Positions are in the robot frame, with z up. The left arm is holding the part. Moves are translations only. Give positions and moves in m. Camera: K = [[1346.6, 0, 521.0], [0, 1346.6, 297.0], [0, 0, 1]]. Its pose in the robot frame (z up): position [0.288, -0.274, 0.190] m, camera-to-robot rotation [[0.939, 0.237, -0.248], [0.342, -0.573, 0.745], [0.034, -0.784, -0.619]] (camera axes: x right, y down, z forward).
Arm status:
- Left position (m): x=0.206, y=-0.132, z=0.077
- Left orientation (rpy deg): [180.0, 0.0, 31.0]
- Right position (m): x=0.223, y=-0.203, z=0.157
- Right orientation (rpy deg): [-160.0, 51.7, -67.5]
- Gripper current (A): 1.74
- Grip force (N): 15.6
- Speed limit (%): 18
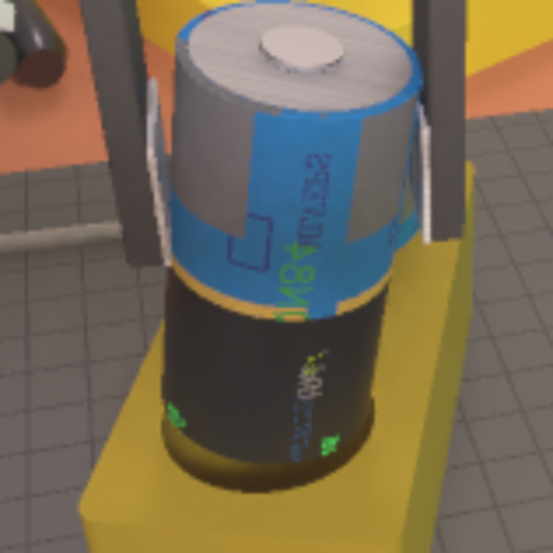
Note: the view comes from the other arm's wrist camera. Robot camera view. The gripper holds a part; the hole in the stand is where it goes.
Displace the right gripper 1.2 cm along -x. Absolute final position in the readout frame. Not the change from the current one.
x=0.211, y=-0.203, z=0.157
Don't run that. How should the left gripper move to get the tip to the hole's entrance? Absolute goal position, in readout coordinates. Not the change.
x=0.206, y=-0.132, z=0.072
